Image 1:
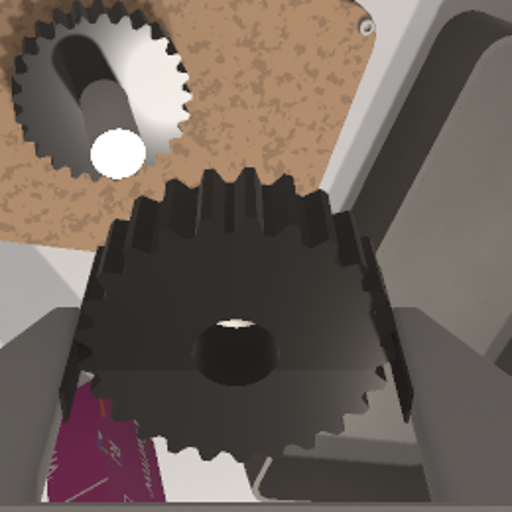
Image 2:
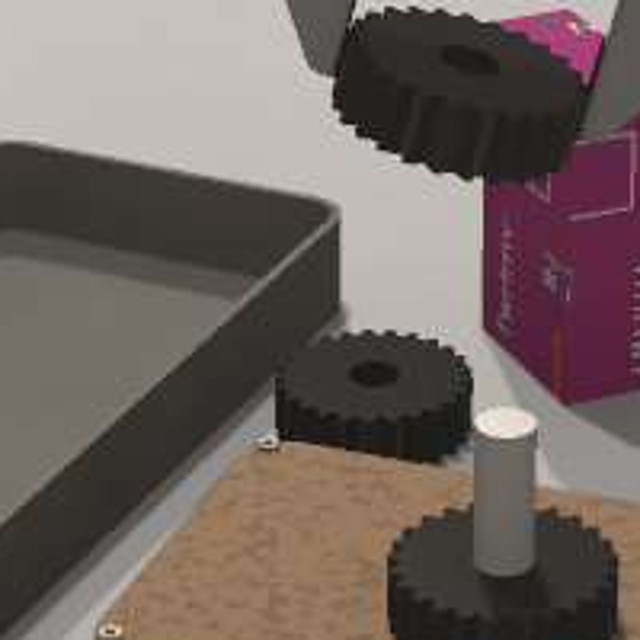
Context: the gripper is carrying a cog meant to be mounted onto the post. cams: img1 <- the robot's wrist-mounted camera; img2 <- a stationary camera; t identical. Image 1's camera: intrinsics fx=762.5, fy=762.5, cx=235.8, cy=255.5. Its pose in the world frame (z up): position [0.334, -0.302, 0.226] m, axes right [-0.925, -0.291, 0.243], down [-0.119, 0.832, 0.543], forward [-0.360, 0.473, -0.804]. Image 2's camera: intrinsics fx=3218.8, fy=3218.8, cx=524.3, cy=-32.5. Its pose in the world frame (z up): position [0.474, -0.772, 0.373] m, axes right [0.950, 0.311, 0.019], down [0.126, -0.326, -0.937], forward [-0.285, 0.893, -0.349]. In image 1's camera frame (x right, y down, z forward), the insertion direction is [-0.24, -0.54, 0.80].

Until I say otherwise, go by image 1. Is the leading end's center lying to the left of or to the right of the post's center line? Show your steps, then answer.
Leading end at [235, 296], post at [118, 154]
Gap along the axis ≈ 66.1 mm
Pushed straight on, it lands at [166, 130]
Its miss has a component of 53.7 px to the right
Scale that way ≈ 4.31 px/mm
Offset = 53.7 / 4.31 = 12.5 mm
Final answer: Right
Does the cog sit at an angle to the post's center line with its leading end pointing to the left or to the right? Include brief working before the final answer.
Leading end at [235, 296]
10 mm back along its center line: [235, 336]
If it were straight, that would be at [251, 335]
The difference has a component of 15.5 px to the left
At about 6.58 px/mm, that's 15.5 / 6.58 = 2.4 mm
Its rear end leans asin(2.4 / 10) = 14° that way, so its leading end points to the right
Final answer: Right
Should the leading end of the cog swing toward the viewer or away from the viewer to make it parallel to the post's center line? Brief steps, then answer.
Leading end at [235, 296]
10 mm back along its center line: [235, 336]
If it were straight, that would be at [251, 335]
The difference has a component of 2.9 px toward the viewer
At about 4.91 px/mm, that's 2.9 / 4.91 = 0.6 mm
Its rear end leans asin(0.6 / 10) = 3° that way, so its leading end points away from the viewer
Final answer: Toward
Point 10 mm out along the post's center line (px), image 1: [123, 173]
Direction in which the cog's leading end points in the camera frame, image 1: [0.00, -0.56, 0.83]
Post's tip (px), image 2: [506, 422]
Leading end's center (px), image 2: [450, 126]
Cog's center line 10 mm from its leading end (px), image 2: [463, 79]
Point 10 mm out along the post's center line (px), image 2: [507, 377]
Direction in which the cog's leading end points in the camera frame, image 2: [-0.26, 0.90, 0.34]
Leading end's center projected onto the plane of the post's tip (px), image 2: [446, 432]
